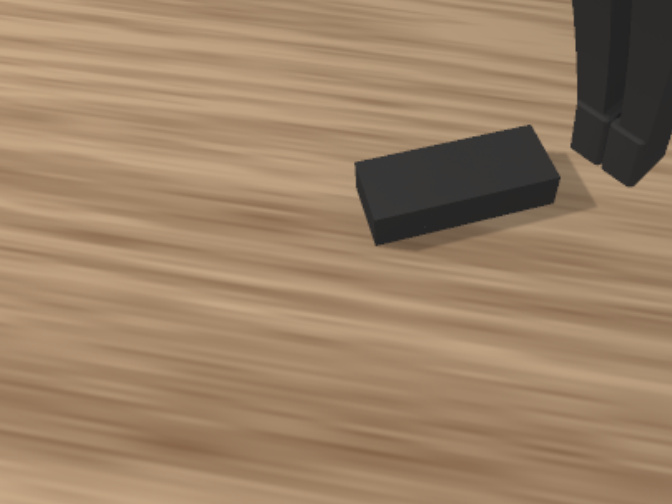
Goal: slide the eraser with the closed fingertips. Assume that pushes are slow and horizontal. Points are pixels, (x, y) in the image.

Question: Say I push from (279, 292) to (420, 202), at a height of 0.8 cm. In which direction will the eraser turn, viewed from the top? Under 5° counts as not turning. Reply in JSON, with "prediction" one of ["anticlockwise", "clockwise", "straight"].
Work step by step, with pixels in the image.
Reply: In the image, it goes mostly right.
The center of mass is at (455, 183).
The push's line passes through the center of mass.
Pushing right, through the center of mass, slides it with almost no turn.
Answer: {"prediction": "straight"}
